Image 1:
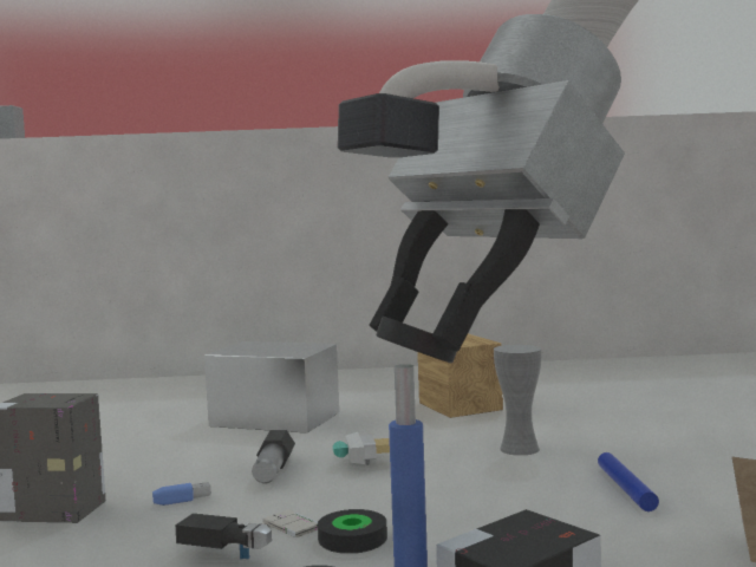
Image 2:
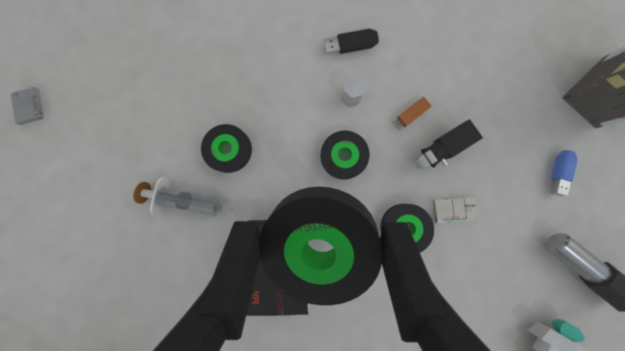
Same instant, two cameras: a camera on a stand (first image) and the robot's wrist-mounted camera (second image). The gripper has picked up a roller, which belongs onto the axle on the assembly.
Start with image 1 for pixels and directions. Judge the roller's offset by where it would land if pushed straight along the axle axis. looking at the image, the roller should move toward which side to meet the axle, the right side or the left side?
the left side
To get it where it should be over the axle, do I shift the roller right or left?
left
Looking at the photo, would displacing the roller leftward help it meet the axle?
Yes
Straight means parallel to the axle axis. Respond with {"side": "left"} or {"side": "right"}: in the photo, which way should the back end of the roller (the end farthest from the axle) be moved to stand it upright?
{"side": "left"}
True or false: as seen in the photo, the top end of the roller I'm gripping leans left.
False
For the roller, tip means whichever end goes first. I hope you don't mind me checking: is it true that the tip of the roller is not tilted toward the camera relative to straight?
No
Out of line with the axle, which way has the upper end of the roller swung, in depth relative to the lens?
Away from the lens
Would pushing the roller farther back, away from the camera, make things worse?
No
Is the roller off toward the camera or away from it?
toward
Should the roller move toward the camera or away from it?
away
